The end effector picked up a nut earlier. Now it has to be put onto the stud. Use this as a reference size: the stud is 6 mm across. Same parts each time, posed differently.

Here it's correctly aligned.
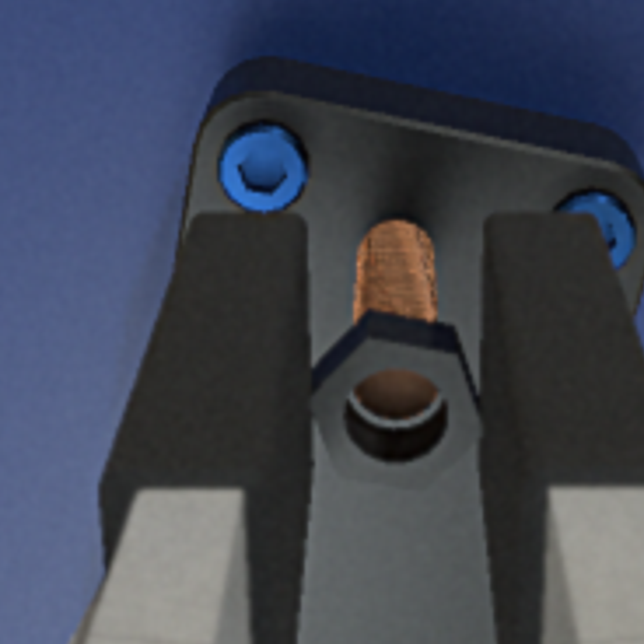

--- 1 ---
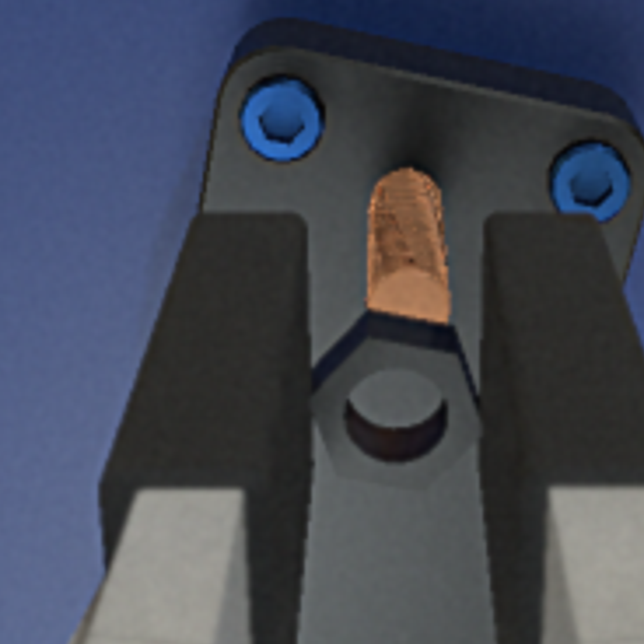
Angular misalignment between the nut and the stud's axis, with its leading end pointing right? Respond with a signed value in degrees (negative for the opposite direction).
0

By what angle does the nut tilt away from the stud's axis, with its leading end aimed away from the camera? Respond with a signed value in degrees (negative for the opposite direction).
0

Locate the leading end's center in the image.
[396, 382]
